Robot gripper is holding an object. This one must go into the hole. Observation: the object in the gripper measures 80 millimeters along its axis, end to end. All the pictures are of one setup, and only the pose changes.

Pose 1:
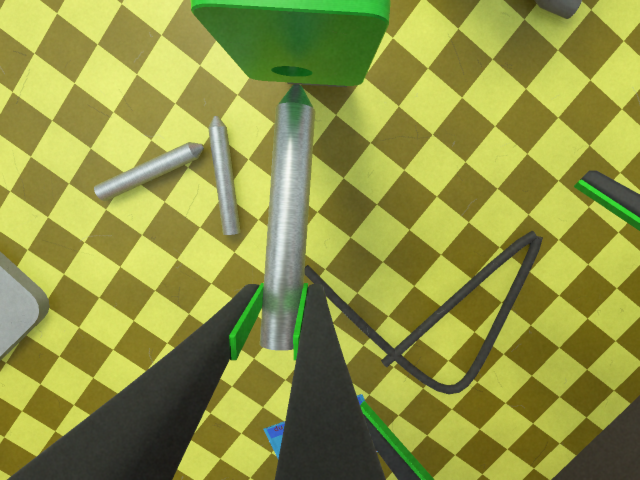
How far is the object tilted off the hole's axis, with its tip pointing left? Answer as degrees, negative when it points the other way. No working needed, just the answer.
-1.8

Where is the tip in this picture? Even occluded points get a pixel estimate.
(297, 86)

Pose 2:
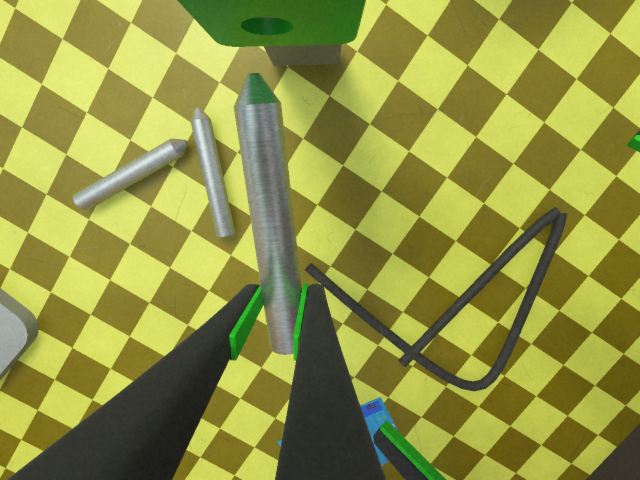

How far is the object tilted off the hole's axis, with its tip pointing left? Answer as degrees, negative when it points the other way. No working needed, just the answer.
4.4

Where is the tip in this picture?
(253, 73)

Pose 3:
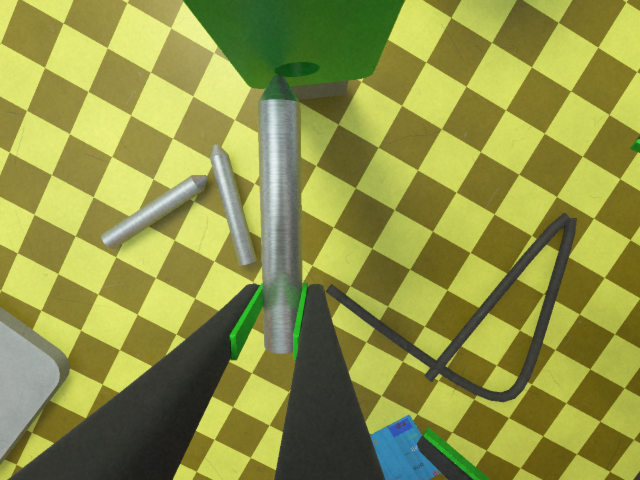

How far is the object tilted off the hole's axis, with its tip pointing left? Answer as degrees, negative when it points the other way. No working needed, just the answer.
-5.3

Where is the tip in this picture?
(278, 76)

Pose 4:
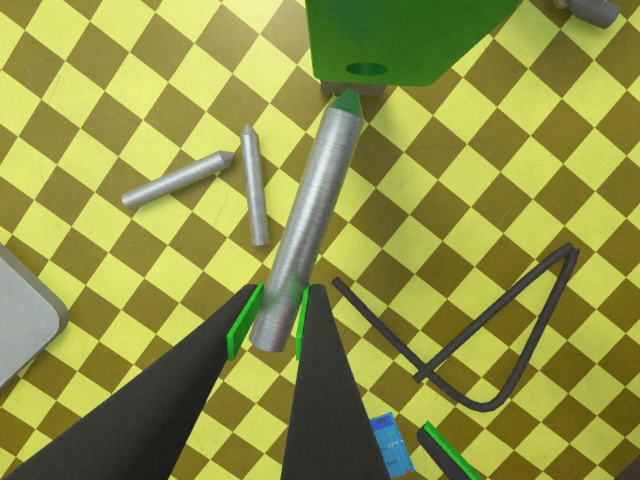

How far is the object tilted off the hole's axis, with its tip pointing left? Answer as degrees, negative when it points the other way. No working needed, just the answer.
-15.6

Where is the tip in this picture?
(353, 90)

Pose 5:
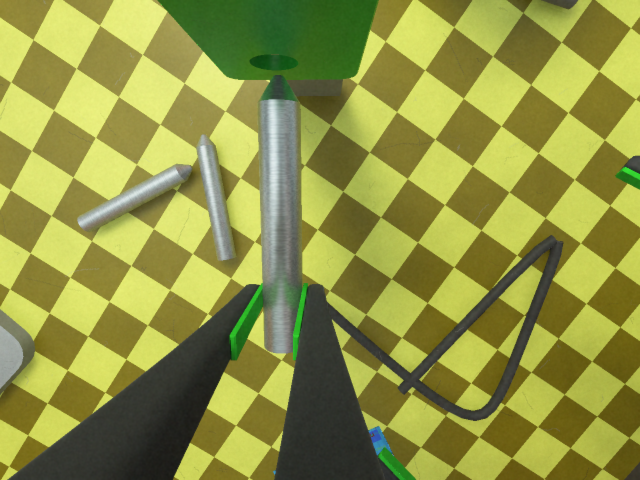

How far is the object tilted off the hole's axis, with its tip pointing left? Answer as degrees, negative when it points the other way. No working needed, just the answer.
-0.3

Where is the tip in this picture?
(278, 76)

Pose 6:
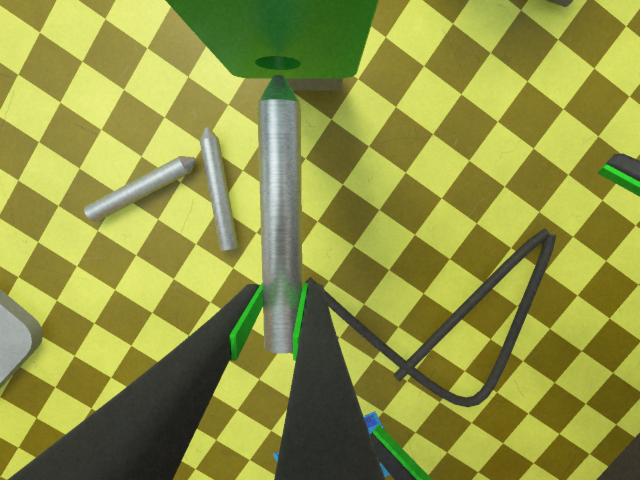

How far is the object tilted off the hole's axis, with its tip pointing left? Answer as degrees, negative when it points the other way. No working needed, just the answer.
0.0

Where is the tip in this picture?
(278, 76)

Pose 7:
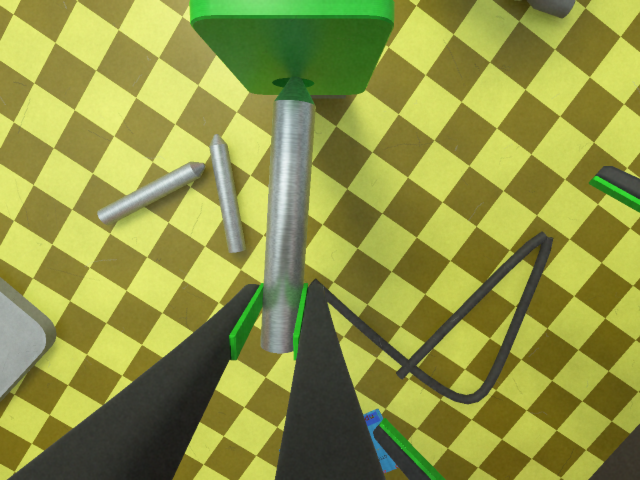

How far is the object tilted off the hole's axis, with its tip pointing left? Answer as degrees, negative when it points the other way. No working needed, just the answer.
-4.4

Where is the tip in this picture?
(296, 78)

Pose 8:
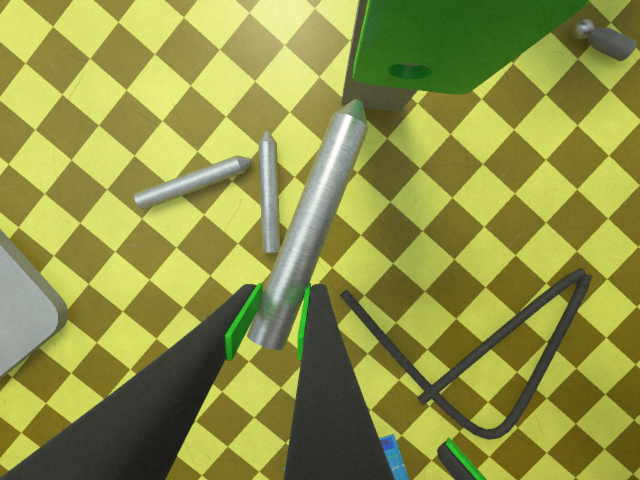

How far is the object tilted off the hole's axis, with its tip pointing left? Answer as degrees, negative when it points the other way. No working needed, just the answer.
-13.4

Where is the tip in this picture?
(358, 101)
